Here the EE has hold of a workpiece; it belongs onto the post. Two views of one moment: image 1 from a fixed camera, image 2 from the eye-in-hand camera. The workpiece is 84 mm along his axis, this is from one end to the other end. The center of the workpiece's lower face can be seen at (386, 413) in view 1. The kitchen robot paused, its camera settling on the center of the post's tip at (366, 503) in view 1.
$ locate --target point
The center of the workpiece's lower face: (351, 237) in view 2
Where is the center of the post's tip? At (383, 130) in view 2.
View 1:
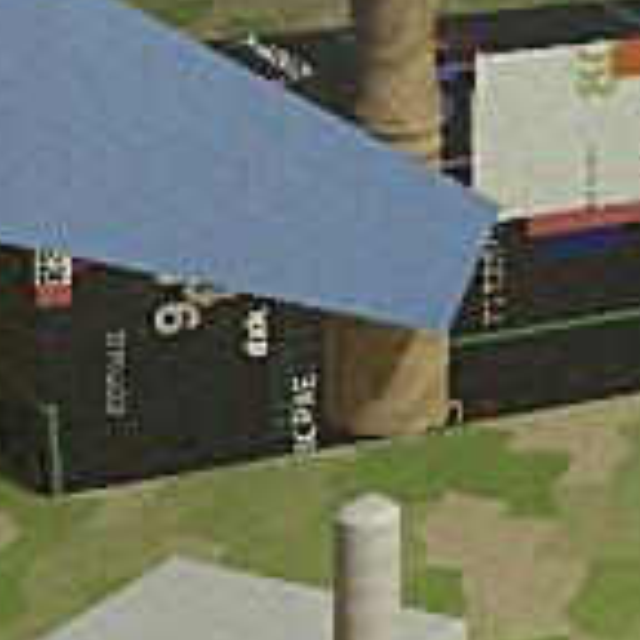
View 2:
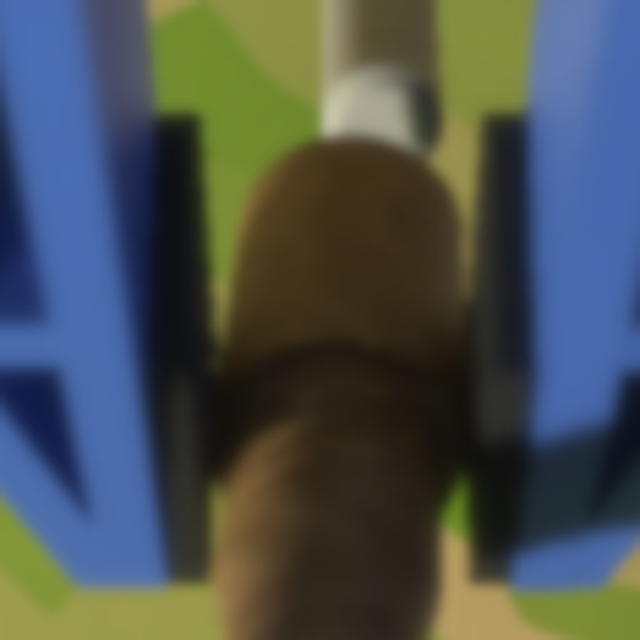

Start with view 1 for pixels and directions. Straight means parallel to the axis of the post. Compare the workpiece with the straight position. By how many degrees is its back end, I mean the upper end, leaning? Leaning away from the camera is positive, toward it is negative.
-1.6°

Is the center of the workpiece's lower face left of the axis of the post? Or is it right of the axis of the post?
Right

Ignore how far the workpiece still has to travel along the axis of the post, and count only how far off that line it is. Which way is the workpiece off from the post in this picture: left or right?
right
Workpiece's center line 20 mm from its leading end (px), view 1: (389, 241)
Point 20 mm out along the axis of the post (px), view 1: (365, 332)
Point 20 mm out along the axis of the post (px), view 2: (387, 291)
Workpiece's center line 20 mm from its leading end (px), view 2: (339, 419)
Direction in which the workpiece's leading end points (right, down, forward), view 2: [0.05, -0.61, 0.79]
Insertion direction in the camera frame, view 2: [0.02, -0.61, 0.79]
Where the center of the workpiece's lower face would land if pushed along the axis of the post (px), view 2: (351, 153)
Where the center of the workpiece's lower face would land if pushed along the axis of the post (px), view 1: (387, 506)
